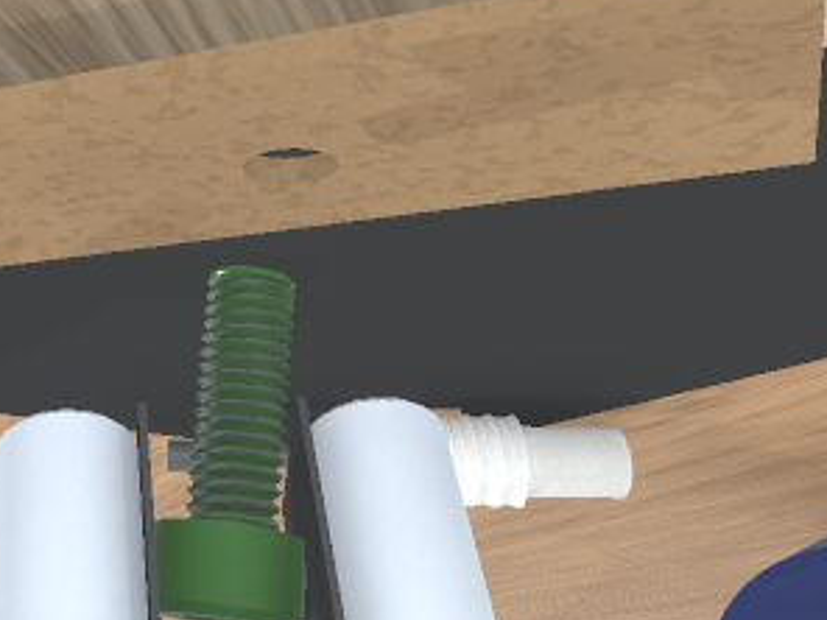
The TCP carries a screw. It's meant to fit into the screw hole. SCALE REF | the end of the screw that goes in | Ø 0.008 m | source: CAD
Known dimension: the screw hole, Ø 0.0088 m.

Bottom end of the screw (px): (252, 278)
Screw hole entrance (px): (290, 167)
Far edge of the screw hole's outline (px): (290, 184)
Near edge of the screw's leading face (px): (250, 265)
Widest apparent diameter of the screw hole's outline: 94 px
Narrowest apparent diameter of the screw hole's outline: 36 px
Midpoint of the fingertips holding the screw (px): (217, 456)
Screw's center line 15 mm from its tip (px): (237, 452)
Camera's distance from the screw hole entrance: 12.5 cm
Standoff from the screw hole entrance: 11 mm
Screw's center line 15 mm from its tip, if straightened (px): (259, 453)
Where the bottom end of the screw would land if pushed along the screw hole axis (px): (247, 162)
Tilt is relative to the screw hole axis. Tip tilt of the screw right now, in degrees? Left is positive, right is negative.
-7°
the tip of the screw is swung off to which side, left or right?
right
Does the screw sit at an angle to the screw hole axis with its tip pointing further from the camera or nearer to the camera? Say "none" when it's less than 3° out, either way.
none
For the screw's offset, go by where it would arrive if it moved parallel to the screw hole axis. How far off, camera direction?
1 mm too close to the camera.
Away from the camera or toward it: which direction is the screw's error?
Toward the camera.
